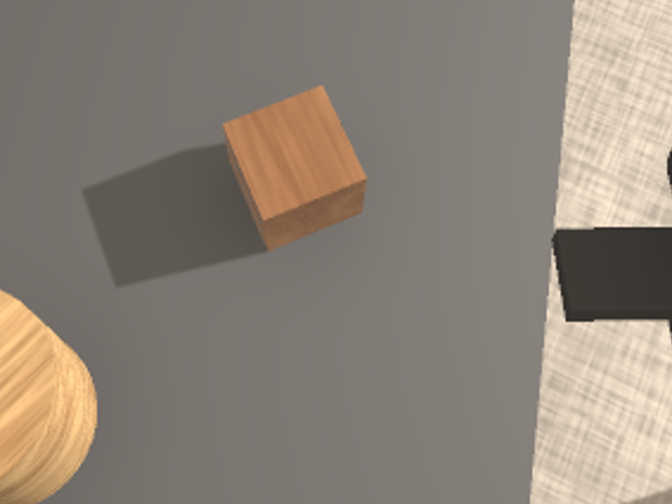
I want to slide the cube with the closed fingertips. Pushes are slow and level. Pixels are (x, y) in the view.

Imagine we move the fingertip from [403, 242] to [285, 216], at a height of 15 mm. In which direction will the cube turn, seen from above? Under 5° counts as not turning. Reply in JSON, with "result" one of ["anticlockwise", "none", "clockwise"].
{"result": "clockwise"}
